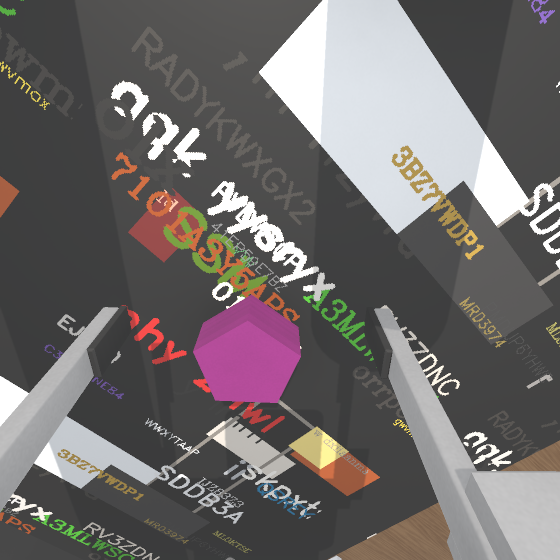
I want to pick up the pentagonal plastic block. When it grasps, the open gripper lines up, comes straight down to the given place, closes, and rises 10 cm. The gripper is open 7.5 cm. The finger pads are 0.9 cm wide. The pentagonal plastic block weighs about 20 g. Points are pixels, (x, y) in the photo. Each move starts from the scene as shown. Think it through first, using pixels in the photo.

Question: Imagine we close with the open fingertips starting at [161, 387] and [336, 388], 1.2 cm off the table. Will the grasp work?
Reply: Way in: clear.
The fingers overlap it by 0.8 cm from their tips.
Width at the pads: 2.7 cm
Once gripped, the pads press on it about 20° from head-on.
Weight: about 20 g
Center of mass: [248, 352], 1.6 cm horizontally from the middle of where it's gripped
The pads can hold that.
Answer: Yes

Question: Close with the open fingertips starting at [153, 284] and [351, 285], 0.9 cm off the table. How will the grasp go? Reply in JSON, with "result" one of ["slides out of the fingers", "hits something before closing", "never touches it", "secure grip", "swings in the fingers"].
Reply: Way in: clear.
Between the pads: nothing. They close 0.4 cm to the side of it.
Answer: {"result": "never touches it"}

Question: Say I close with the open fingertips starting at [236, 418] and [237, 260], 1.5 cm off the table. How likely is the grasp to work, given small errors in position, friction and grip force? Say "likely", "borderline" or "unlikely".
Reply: Way in: clear.
The fingers overlap it by 0.5 cm from their tips.
Width at the pads: 3.7 cm
Once gripped, the pads press on it about 20° from head-on.
Weight: about 20 g
Center of mass: [248, 352], 0.4 cm horizontally from the middle of where it's gripped
The pads can hold that.
Answer: likely

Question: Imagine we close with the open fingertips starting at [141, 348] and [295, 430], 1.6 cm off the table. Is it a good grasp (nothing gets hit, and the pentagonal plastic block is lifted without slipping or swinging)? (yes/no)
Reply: Way in: clear.
The fingers overlap it by 0.4 cm from their tips.
They only catch its edge, so the first finger pushes it aside.
Answer: no

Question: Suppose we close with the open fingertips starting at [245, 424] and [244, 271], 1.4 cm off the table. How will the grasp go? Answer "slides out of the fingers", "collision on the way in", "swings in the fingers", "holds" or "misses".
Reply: Way in: clear.
The fingers overlap it by 0.6 cm from their tips.
Width at the pads: 3.8 cm
Once gripped, the pads press on it head-on.
Weight: about 20 g
Center of mass: [248, 352], 0.2 cm horizontally from the middle of where it's gripped
The pads can hold that.
Answer: holds

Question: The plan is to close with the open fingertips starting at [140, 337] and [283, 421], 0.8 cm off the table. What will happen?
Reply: Way in: clear.
The fingers overlap it by 1.2 cm from their tips.
They meet a corner or a slope.
That's too steep for friction to hold.
Answer: It slips out as the fingers close.

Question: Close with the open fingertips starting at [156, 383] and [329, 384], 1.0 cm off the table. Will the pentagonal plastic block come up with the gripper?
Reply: Way in: clear.
The fingers overlap it by 1.0 cm from their tips.
Width at the pads: 2.7 cm
Once gripped, the pads press on it about 20° from head-on.
Weight: about 20 g
Center of mass: [248, 352], 1.6 cm horizontally from the middle of where it's gripped
The pads can hold that.
Answer: Yes.

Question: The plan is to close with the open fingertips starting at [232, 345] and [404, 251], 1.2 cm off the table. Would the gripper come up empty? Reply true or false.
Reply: Way in: a finger hits the pentagonal plastic block at [235, 366].
Answer: true
